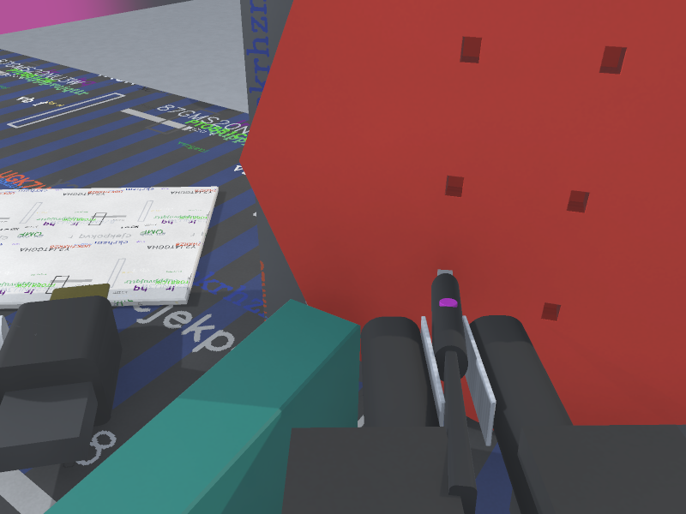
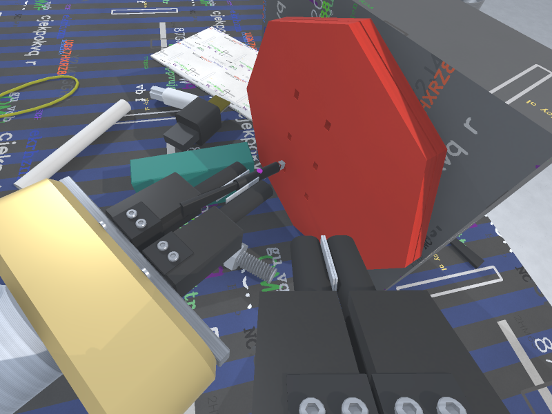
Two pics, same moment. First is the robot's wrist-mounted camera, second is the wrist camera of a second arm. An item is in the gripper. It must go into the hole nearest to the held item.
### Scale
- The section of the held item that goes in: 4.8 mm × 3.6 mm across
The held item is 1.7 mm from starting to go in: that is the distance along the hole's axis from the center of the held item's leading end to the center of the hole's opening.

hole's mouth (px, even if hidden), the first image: [441, 294]
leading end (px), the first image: [444, 278]
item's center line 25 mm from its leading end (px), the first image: [447, 326]
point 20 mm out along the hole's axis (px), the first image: [429, 343]
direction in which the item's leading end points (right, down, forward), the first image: [0.13, -0.37, 0.92]
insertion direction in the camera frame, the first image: [0.27, -0.51, 0.82]
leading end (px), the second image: [283, 164]
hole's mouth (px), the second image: [283, 168]
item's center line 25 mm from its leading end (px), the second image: [254, 177]
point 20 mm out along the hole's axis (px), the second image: [259, 179]
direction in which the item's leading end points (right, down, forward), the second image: [0.74, -0.40, 0.54]
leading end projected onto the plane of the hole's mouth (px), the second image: [285, 163]
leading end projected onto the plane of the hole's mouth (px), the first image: [445, 274]
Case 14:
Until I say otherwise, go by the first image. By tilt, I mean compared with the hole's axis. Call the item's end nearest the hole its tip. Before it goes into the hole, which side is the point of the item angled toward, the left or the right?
It's angled toward the left.
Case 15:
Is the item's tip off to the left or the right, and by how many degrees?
The left, 7°
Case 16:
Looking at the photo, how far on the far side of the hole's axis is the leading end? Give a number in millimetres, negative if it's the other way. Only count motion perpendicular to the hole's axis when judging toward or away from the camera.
-6
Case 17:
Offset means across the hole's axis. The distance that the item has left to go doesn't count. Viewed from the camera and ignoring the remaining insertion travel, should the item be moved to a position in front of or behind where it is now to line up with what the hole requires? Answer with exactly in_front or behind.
behind
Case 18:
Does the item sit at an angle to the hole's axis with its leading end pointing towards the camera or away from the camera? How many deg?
11 deg away
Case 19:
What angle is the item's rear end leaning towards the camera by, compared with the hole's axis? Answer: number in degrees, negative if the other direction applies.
11
